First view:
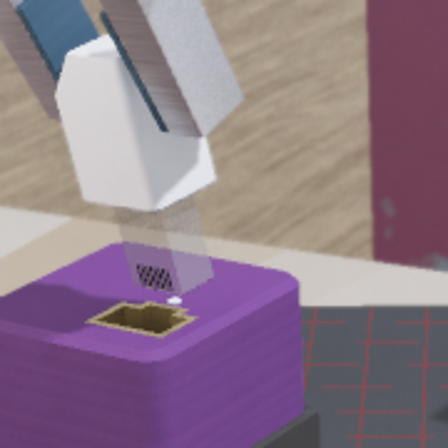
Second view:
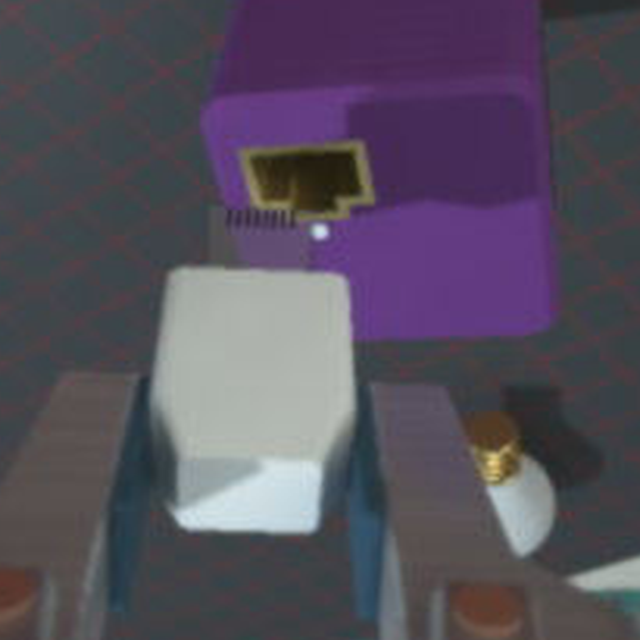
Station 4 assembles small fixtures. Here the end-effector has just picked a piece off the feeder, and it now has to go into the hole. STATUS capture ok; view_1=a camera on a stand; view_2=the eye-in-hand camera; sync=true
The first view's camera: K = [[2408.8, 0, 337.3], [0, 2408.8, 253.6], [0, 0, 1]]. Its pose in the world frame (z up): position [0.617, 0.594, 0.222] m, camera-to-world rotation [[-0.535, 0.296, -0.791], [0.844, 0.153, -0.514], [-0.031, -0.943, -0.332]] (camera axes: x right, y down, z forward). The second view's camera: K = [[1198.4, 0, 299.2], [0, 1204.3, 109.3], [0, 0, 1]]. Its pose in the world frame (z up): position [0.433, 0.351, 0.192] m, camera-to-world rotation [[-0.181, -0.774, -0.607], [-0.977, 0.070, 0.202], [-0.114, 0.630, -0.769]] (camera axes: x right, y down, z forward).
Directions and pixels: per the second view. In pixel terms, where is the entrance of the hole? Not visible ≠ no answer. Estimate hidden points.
(306, 176)
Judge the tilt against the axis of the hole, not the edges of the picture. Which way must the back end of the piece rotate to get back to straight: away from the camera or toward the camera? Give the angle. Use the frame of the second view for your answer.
Away from the camera, 10°
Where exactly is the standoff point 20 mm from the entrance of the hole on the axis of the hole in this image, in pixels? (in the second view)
(285, 306)
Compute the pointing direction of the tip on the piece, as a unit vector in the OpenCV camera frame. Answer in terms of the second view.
[0.00, -0.51, 0.86]
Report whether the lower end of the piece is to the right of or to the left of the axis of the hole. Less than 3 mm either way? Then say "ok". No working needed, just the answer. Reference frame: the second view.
Left
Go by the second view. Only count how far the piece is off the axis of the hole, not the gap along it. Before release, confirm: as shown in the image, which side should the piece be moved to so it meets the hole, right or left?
Right
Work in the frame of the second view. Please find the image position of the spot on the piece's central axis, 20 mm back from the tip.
(255, 350)
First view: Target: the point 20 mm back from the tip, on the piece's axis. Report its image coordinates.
(142, 161)
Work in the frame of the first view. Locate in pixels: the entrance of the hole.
(141, 319)
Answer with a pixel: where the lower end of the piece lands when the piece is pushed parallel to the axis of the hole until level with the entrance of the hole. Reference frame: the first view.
(176, 321)
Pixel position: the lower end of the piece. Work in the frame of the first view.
(174, 282)
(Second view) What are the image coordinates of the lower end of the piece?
(260, 230)
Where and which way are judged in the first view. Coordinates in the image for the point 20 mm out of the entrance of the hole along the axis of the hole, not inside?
(134, 196)
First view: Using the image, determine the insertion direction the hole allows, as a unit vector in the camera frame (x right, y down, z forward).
[0.03, 0.94, 0.33]
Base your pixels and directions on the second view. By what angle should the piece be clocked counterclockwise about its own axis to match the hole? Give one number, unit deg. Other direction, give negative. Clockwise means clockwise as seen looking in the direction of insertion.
13
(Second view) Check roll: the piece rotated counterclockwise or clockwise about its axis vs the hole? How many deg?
13° clockwise
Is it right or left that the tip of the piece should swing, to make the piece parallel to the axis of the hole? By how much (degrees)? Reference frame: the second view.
5° right
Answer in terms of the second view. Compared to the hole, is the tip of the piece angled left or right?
Left.
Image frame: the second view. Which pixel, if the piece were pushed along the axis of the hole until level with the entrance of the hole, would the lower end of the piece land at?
(267, 192)
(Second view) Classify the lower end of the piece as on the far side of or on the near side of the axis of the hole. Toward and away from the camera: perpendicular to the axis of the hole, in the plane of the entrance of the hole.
Far side
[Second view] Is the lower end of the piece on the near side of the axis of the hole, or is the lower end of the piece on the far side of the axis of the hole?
Far side
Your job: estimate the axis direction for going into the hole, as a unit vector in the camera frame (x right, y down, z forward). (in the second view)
[0.11, -0.63, 0.77]
